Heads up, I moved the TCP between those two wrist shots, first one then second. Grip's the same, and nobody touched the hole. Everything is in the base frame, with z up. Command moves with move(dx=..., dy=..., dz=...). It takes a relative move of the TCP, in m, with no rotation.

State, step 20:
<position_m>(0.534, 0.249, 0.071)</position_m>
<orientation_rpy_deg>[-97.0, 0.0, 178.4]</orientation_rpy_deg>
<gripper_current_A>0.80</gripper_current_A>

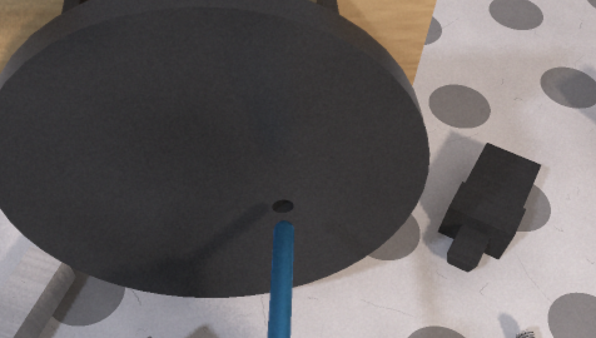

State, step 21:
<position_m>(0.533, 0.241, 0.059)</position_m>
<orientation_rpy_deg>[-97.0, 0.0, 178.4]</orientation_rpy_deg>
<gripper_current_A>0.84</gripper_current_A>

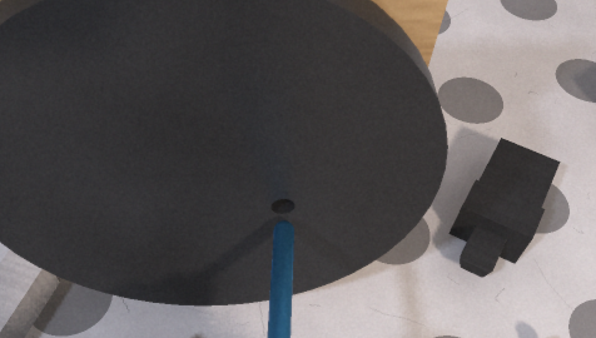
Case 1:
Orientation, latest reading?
[-97.0, 0.0, 178.4]
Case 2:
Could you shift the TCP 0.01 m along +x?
move(dx=0.010, dy=0.000, dz=0.000)
